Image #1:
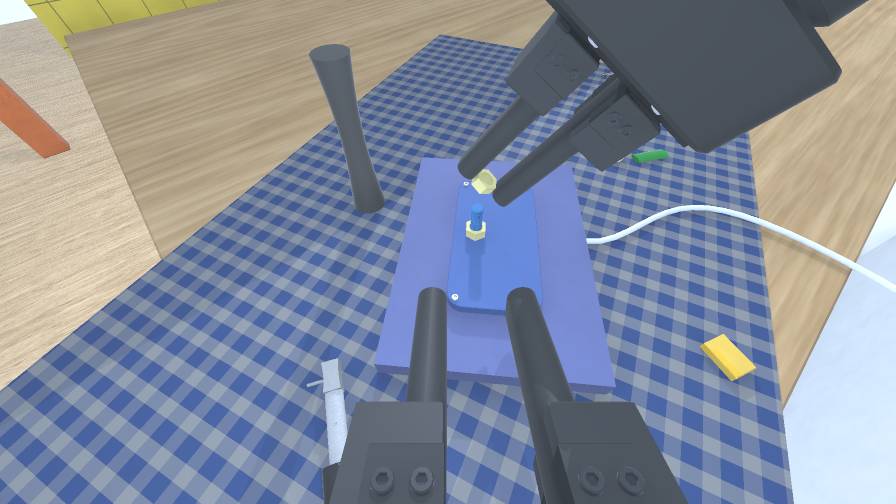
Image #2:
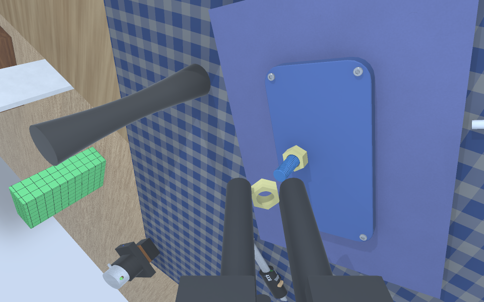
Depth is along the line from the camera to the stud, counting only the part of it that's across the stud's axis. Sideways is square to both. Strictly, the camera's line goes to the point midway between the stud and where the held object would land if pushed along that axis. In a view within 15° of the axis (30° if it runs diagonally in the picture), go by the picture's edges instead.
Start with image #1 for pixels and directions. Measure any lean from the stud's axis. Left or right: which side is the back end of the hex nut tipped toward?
Right

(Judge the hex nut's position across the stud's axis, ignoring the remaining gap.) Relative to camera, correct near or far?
Near

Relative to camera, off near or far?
Far

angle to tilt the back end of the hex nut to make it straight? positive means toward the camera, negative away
-6°

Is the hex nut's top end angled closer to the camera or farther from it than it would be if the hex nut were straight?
It's angled closer to the camera.
